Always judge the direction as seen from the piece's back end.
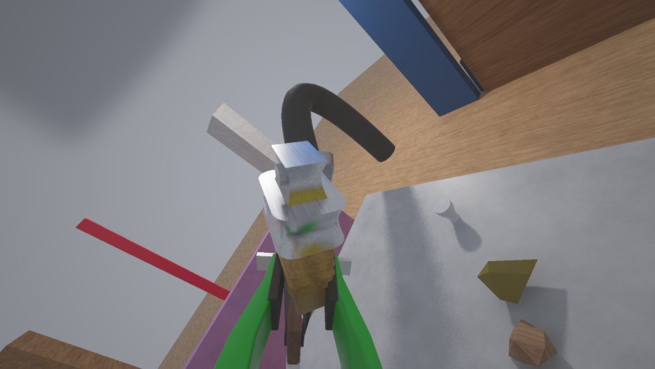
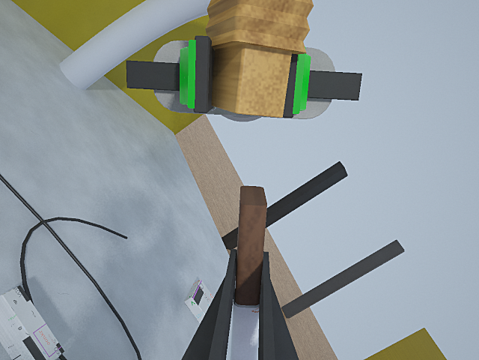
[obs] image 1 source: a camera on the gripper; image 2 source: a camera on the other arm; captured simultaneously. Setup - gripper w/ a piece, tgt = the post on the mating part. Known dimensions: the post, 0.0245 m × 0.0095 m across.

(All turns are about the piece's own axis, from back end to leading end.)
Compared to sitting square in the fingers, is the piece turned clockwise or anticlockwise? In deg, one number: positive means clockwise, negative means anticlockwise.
-20
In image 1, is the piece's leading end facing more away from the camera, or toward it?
Away
